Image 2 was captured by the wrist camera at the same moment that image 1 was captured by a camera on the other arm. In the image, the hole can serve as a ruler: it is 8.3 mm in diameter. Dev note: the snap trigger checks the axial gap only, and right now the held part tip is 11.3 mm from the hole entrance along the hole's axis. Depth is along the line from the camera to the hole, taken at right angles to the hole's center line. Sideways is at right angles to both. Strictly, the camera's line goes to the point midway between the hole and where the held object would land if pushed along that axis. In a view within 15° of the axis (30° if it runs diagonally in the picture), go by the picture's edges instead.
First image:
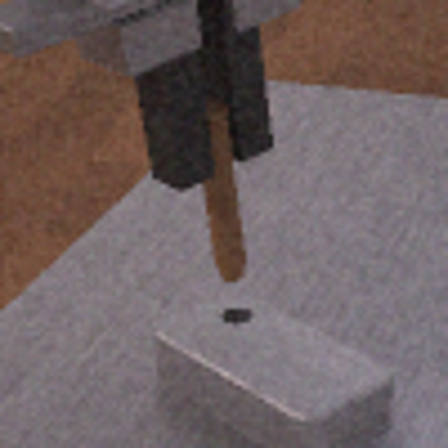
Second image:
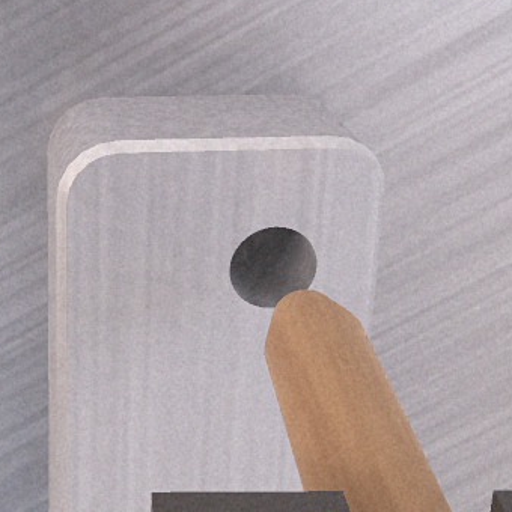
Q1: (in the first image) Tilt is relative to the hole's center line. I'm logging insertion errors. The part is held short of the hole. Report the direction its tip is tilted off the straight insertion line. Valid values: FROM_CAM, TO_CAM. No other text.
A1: FROM_CAM
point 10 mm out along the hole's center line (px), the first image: (235, 281)
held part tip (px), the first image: (232, 276)
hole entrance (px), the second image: (273, 267)
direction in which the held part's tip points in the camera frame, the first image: [0.07, 0.84, 0.54]
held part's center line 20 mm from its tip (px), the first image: (222, 207)
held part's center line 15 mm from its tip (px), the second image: (343, 419)
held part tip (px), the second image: (304, 318)
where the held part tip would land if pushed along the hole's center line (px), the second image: (270, 261)
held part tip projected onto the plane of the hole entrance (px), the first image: (235, 315)

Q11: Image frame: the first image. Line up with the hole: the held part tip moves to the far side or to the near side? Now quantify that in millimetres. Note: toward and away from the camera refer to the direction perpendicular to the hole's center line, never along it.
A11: 0.4 mm to the near side
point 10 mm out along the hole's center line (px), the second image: (302, 318)
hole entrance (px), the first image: (237, 315)

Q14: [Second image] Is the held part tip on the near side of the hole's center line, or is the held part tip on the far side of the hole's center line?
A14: near side

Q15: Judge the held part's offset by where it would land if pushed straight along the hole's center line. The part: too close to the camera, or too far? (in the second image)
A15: Too close
